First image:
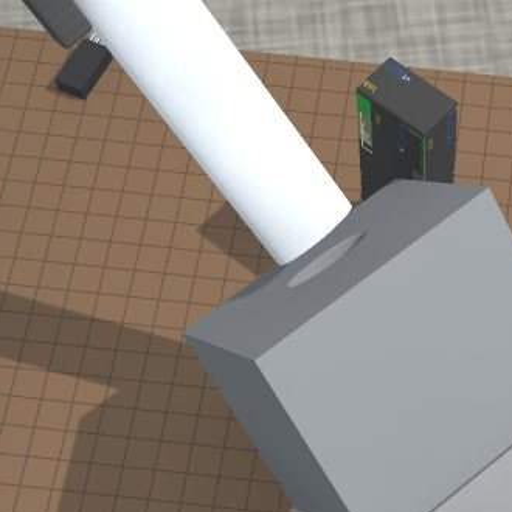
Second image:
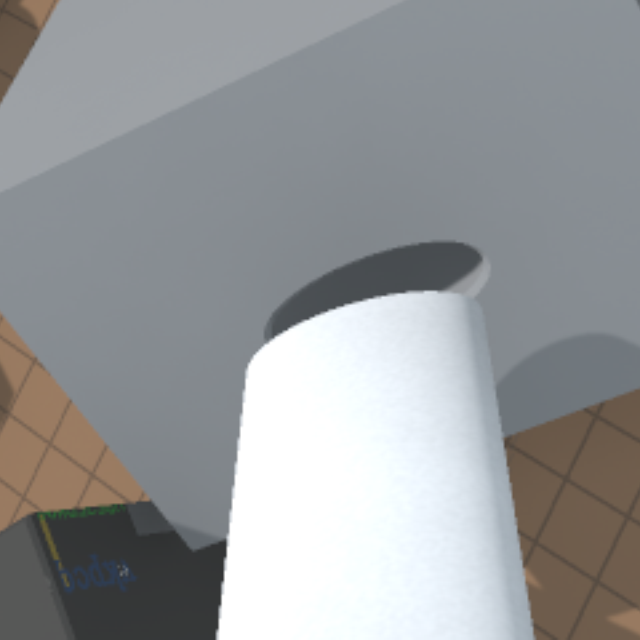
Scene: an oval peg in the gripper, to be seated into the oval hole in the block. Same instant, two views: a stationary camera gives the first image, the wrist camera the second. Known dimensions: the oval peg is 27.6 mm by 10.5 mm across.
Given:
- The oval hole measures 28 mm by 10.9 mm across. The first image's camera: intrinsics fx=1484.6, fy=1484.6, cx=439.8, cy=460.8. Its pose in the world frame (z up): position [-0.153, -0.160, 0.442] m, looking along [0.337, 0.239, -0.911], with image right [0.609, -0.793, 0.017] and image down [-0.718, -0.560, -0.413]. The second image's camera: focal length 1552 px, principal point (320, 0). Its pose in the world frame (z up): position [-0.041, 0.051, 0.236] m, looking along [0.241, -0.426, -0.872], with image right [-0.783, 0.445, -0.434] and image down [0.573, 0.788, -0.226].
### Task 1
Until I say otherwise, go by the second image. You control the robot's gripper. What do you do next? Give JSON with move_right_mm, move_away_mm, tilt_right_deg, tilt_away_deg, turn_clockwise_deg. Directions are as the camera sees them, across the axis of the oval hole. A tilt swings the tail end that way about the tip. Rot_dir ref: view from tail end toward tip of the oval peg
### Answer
{"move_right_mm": 0.6, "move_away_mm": 0.7, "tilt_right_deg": -5, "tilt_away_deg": 8, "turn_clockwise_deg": -11}
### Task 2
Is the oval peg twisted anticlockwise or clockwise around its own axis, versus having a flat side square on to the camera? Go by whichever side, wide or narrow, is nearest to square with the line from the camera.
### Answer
anticlockwise
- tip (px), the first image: (315, 235)
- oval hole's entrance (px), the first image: (327, 258)
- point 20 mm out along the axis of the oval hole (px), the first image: (294, 201)
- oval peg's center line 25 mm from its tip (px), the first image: (265, 169)
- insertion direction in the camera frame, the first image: [0.45, 0.77, 0.45]
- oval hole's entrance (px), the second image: (374, 302)
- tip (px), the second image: (364, 343)
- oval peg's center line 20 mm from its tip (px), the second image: (365, 452)
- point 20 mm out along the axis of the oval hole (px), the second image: (359, 421)
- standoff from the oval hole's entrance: 0.84 cm
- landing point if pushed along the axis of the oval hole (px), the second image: (370, 297)
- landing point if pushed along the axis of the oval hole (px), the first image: (329, 258)
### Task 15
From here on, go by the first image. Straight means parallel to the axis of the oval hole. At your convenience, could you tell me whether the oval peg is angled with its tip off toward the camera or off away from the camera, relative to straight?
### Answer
Away
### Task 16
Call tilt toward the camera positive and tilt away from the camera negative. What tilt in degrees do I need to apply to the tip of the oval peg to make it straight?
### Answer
+6.5°
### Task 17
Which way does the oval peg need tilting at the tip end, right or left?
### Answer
Left
